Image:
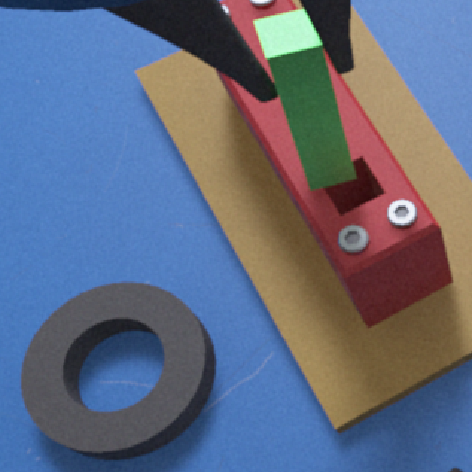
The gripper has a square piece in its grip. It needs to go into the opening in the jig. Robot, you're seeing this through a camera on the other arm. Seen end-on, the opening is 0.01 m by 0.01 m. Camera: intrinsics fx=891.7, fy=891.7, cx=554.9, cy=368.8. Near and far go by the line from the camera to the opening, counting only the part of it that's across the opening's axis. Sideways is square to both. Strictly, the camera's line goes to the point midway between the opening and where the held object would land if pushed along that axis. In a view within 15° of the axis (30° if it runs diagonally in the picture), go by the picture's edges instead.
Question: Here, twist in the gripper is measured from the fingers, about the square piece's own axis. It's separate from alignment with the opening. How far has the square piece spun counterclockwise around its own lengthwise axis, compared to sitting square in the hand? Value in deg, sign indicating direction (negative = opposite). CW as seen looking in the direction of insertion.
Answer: 1
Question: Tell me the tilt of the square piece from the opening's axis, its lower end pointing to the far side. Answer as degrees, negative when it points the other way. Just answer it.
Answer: -8
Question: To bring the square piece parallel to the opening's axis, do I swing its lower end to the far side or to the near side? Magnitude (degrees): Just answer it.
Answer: far side, 8°
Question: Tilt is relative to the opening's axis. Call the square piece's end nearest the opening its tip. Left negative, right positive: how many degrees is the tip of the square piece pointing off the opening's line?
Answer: -4°
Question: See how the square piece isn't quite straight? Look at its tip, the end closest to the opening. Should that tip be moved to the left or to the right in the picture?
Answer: Right
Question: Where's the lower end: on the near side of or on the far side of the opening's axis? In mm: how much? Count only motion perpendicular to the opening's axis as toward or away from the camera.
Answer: far side, 3.9 mm
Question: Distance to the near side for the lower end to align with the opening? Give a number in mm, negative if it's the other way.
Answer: 3.9
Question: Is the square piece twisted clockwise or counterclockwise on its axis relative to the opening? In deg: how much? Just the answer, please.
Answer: clockwise, 11°
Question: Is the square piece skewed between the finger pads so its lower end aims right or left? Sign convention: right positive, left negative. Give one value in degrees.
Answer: -9
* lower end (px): [327, 167]
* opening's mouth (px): [351, 185]
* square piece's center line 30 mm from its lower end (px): [291, 46]
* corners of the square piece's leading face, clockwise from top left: [298, 157], [344, 145], [356, 178], [310, 190]
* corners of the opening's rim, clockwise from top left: [318, 178], [362, 156], [385, 192], [340, 215]
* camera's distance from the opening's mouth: 18.8 cm
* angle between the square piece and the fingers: 20°
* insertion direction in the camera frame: [-0.01, 0.35, 0.94]
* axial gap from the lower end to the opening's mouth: 2.8 mm
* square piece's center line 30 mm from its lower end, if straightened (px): [286, 67]
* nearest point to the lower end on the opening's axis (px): [348, 178]
